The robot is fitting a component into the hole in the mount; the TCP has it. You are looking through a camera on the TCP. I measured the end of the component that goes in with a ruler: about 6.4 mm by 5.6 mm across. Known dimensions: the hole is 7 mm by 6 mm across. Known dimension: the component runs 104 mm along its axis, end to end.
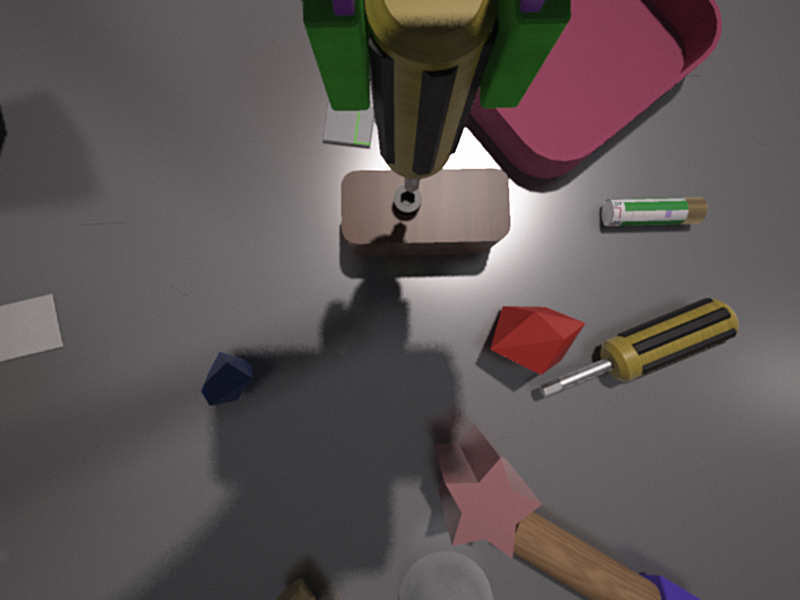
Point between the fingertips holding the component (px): x=424, y=66
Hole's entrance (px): x=407, y=198
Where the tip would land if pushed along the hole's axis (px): x=409, y=201
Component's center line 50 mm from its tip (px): x=417, y=130
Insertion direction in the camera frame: [-0.01, 0.05, 1.00]
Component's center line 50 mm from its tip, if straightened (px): x=417, y=130
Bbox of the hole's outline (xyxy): [401, 191, 414, 205]
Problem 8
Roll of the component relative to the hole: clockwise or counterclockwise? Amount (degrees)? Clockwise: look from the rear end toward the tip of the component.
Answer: 0°
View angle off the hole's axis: 16°
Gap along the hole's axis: 23 mm
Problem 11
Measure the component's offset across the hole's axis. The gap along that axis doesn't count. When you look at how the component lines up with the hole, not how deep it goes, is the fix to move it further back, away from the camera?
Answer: Yes
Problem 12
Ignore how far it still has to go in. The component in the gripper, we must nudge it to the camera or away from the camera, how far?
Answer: Away from the camera, 1 mm.
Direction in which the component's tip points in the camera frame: [-0.01, 0.05, 1.00]
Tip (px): x=411, y=185
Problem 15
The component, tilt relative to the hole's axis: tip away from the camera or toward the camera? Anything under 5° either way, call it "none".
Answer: none
